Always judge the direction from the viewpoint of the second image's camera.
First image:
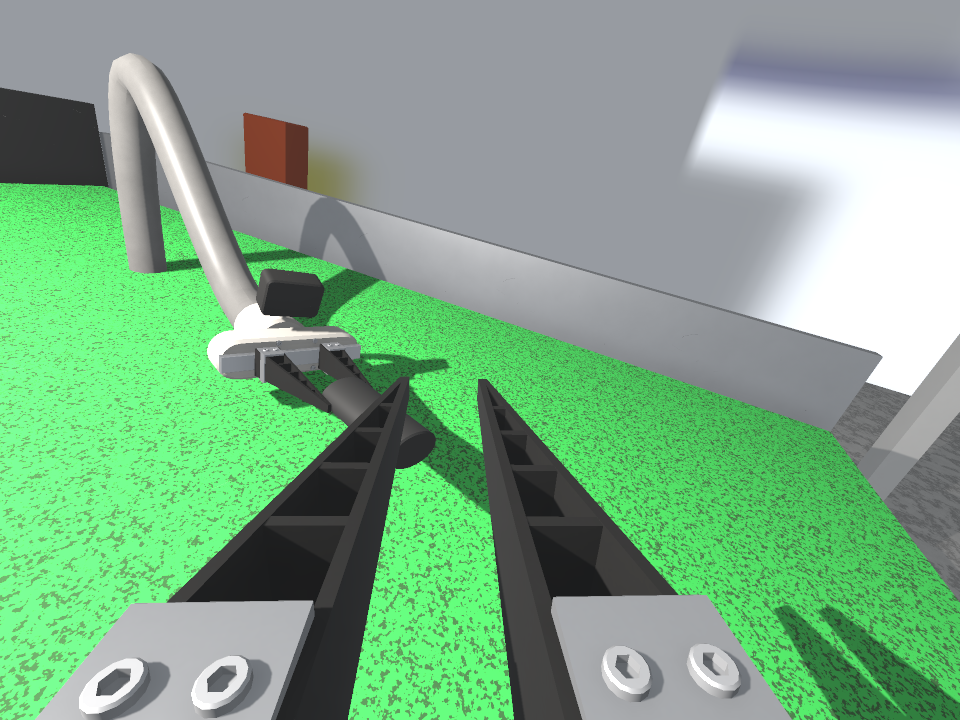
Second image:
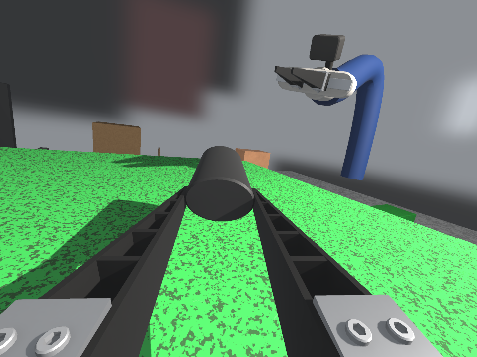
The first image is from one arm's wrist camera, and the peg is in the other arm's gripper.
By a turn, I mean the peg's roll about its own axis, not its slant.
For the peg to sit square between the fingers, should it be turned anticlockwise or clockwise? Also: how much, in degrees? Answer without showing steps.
4° anticlockwise
